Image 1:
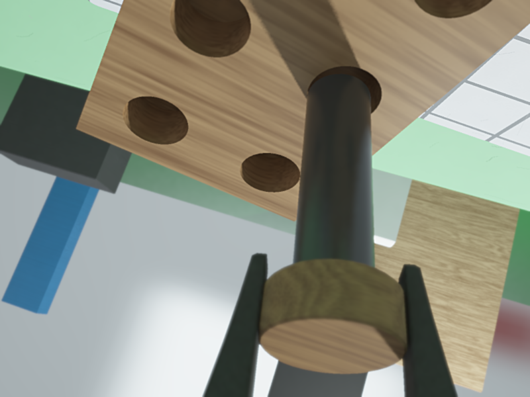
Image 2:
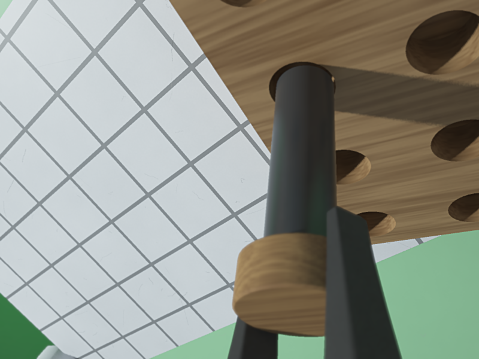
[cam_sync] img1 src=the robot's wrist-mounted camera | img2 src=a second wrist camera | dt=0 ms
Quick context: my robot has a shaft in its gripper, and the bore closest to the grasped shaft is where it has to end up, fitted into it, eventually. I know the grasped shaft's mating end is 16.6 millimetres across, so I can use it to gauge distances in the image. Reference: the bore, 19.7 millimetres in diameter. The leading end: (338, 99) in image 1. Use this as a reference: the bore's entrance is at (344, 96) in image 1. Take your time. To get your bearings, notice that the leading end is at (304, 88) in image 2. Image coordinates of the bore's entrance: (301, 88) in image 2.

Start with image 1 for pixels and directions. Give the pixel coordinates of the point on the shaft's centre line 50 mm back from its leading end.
(333, 262)
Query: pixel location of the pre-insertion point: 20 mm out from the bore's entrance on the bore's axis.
(342, 151)
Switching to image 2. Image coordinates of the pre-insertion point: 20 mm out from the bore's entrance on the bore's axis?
(300, 138)
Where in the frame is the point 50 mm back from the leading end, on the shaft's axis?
(300, 236)
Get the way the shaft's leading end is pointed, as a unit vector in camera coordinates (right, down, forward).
[0.11, -0.79, 0.60]
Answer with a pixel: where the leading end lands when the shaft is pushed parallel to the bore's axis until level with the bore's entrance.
(304, 85)
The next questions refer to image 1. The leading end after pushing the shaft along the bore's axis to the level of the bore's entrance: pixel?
(338, 96)
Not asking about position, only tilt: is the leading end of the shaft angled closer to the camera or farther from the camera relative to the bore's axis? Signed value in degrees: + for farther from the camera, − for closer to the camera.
0
